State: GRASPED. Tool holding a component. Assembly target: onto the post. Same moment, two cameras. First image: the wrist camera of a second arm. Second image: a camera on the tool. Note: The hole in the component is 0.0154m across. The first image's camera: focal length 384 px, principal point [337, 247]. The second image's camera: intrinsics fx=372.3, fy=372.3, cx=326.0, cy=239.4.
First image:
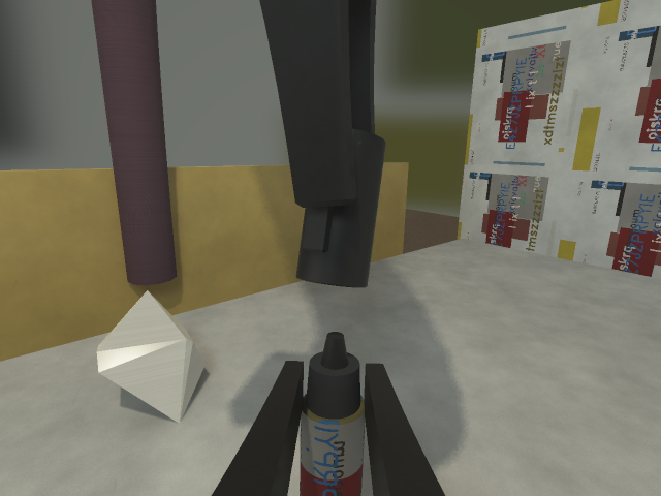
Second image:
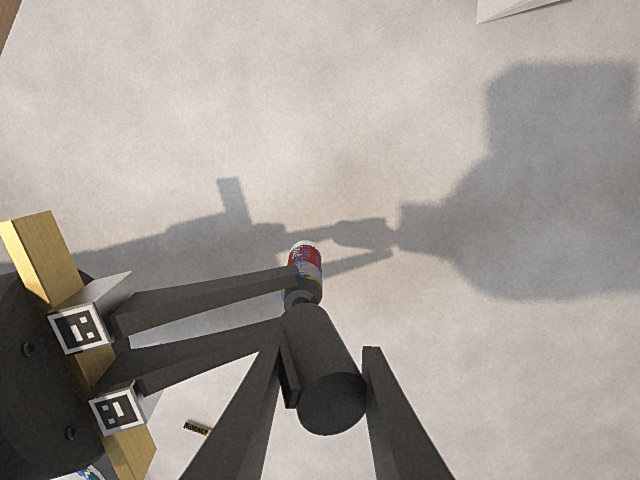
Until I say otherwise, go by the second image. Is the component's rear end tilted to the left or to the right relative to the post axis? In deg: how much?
14° right
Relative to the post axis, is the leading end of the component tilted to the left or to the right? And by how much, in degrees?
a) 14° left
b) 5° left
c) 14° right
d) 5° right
a
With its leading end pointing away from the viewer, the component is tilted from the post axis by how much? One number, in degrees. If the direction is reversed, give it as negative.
-1
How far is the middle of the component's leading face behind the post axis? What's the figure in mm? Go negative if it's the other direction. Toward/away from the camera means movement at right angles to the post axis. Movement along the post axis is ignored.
-2
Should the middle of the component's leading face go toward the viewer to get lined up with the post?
No
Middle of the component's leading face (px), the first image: [331, 282]
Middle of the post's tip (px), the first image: [335, 335]
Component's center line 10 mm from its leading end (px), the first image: [336, 243]
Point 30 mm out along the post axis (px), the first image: [338, 220]
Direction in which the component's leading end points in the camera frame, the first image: [-0.13, 0.99, -0.01]
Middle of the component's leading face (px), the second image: [303, 327]
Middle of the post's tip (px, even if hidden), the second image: [299, 314]
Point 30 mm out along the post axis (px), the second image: [295, 360]
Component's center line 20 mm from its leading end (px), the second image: [317, 363]
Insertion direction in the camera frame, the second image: [-0.03, -0.26, 0.97]
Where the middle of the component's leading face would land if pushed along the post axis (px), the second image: [304, 309]
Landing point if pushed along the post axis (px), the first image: [330, 331]
